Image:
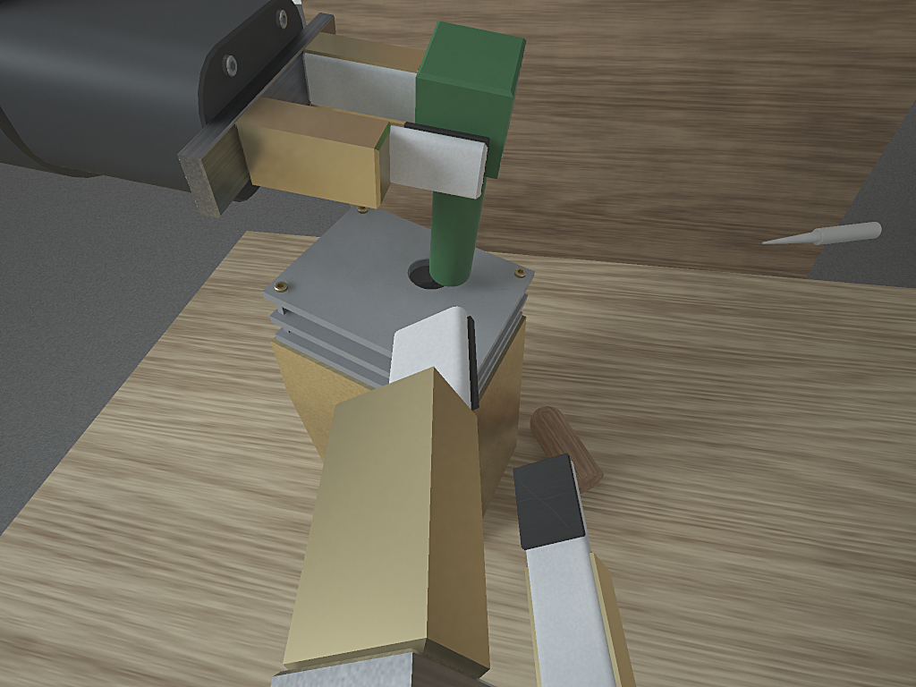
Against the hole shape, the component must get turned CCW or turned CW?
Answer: CW
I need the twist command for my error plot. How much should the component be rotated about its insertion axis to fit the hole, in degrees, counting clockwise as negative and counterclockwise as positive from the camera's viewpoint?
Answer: -16°
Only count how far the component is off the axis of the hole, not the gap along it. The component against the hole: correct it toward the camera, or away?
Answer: away
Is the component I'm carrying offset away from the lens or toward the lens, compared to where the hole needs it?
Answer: It's offset toward the lens.
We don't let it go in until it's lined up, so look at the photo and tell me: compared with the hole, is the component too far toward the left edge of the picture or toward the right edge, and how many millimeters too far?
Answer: Toward the right edge, 8.5 mm
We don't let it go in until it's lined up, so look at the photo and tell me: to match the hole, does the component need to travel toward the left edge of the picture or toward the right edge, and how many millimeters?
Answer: Toward the left edge, 8.5 mm
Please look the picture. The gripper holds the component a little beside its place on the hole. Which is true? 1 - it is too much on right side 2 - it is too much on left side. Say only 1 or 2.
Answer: 1
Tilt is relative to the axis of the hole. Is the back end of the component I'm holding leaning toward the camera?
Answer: Yes.
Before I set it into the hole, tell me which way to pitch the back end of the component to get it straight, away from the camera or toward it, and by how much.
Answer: Away from the camera by 10°
